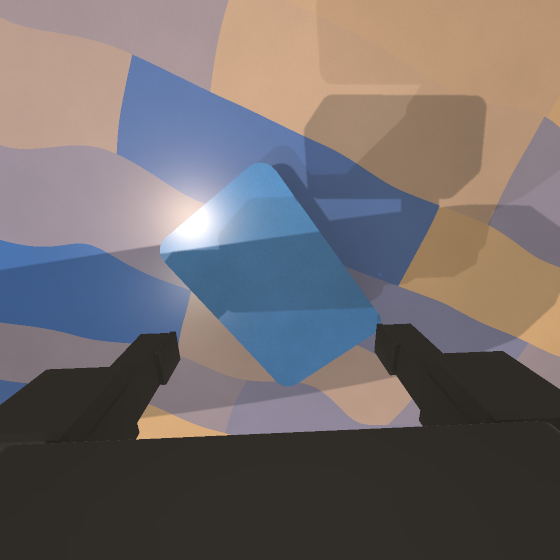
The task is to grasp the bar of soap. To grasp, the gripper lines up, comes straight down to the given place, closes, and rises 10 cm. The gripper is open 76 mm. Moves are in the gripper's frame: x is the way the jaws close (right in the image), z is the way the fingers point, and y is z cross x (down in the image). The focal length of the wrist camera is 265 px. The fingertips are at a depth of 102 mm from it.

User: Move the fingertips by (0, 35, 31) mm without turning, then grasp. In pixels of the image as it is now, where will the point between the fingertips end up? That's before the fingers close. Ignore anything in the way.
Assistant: (278, 369)

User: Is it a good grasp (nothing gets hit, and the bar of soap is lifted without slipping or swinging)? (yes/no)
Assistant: no

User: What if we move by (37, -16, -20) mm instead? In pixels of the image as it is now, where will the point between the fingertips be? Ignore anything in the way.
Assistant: (400, 324)

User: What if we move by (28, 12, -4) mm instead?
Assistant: (349, 372)
